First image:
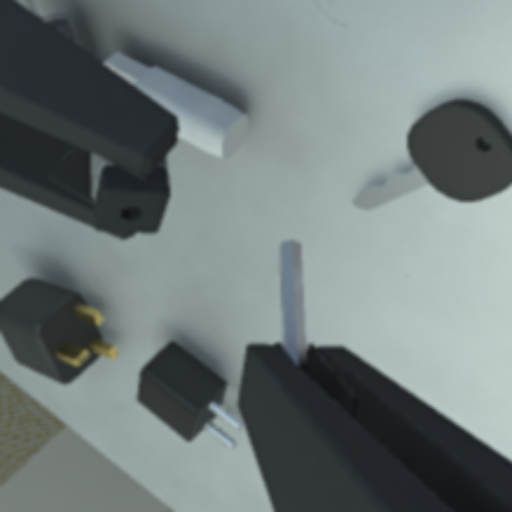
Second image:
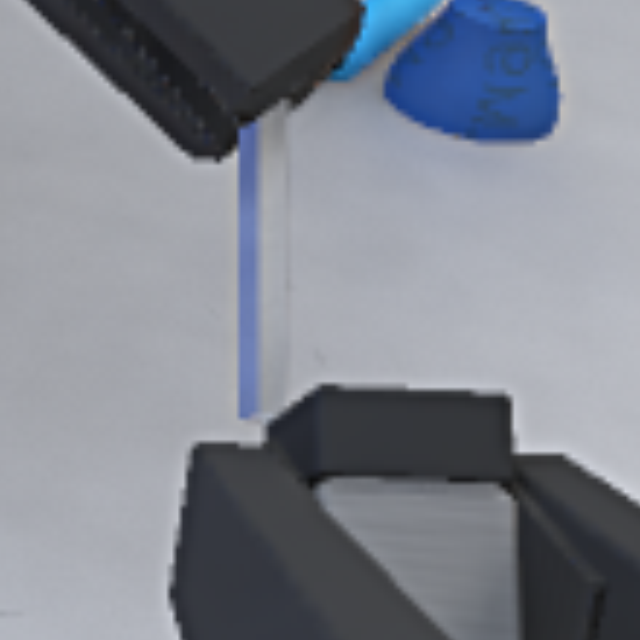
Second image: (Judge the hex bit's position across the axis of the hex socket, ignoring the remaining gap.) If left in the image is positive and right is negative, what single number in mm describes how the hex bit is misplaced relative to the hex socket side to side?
+9.8 mm
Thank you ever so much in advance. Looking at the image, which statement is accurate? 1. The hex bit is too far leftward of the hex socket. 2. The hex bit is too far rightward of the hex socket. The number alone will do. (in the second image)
1
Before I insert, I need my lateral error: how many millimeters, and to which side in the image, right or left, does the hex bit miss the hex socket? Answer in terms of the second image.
9.8 mm, left
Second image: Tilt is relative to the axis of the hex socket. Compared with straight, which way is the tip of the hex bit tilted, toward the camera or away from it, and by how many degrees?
Away from the camera, 7°
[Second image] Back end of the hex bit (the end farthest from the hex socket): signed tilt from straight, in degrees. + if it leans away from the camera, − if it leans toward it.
-7°
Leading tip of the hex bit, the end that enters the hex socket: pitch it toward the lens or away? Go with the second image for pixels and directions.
Toward the lens
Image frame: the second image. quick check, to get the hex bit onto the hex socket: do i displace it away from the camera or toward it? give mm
toward the camera, 32.3 mm
